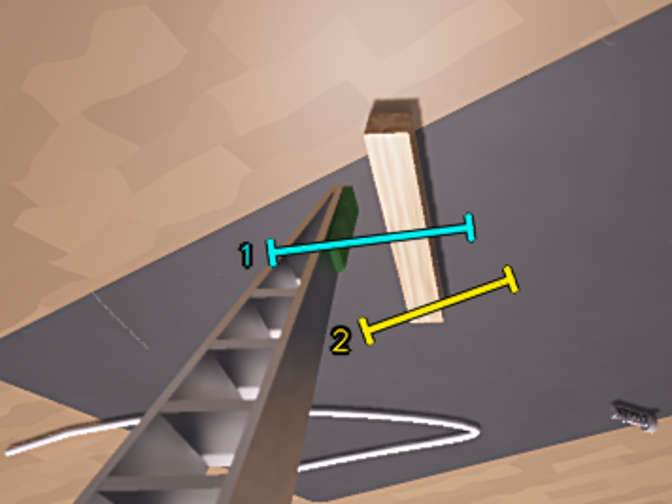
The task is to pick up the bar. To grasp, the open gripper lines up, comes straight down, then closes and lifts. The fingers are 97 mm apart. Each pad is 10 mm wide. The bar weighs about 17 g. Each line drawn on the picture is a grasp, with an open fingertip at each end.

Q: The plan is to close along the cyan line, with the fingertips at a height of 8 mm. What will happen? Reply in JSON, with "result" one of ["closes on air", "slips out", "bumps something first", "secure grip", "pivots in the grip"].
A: {"result": "secure grip"}
